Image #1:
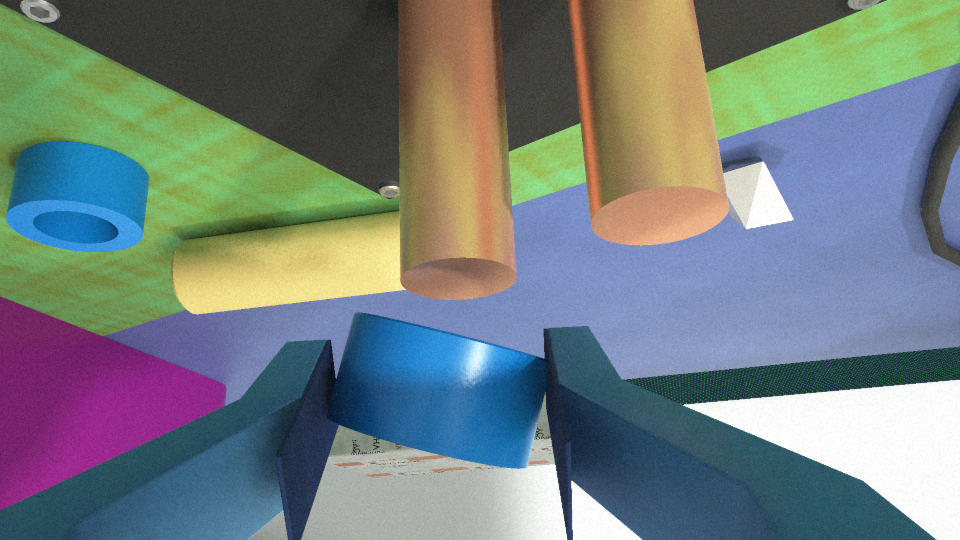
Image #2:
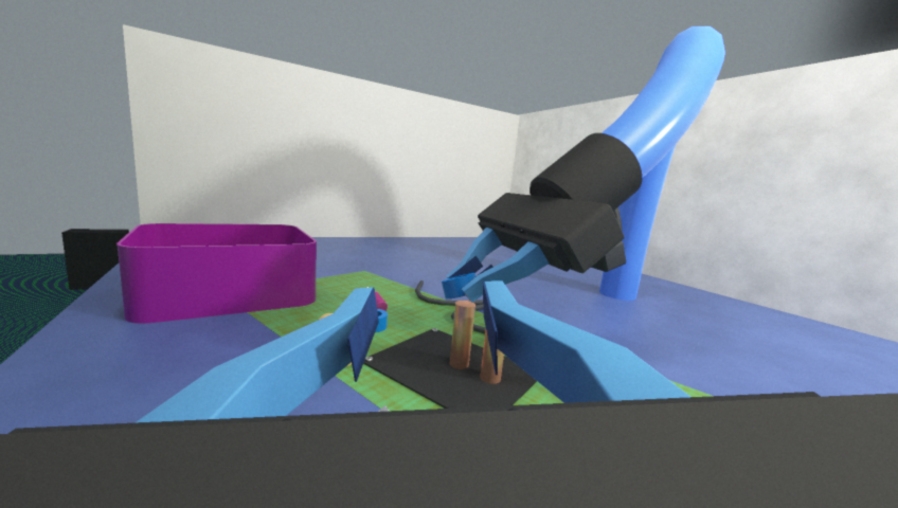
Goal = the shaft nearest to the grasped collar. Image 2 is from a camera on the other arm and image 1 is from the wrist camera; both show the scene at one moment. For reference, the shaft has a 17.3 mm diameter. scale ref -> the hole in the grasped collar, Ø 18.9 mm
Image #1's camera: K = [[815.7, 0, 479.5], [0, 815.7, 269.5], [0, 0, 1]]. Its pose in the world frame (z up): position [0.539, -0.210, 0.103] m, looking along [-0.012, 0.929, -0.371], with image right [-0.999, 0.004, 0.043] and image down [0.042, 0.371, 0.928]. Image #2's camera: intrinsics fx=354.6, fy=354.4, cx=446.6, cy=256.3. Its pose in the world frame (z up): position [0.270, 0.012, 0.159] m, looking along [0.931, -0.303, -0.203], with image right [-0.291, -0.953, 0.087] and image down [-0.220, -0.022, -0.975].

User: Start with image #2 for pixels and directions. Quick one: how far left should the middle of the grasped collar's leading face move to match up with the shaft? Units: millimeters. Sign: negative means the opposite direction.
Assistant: -3.4
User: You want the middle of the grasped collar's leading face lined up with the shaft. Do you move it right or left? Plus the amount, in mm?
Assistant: right, 3.4 mm
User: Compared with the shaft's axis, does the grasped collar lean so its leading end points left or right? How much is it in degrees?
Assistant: right, 19°
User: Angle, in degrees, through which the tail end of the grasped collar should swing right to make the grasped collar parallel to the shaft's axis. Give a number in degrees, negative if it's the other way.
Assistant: 19
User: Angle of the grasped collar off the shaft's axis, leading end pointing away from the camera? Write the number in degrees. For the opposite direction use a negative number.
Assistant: -11
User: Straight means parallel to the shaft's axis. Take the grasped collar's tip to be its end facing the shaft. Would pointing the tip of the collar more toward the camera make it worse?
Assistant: Yes
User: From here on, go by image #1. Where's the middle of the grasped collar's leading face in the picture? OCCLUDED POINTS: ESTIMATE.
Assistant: (453, 337)
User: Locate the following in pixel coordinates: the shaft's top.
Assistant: (458, 280)
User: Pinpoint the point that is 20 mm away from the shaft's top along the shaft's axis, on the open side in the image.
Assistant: (463, 414)
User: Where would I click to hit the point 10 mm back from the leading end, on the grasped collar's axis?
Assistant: (436, 403)
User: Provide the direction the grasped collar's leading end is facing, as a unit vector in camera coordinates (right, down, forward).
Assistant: [0.24, -0.96, 0.12]
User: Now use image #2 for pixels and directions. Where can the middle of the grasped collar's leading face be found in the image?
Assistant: (462, 294)
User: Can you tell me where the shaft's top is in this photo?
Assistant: (465, 303)
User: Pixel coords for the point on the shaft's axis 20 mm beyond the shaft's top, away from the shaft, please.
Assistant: (467, 281)
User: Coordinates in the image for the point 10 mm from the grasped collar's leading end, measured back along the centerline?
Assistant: (459, 283)
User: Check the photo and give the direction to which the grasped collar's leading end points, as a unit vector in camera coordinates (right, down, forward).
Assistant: [0.23, 0.97, 0.00]
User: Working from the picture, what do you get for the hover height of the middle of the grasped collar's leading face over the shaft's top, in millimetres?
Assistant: 7.8 mm
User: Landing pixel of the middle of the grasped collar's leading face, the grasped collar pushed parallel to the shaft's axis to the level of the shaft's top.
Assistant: (461, 303)
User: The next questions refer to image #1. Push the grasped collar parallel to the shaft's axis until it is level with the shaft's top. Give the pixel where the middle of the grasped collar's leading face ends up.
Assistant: (451, 288)
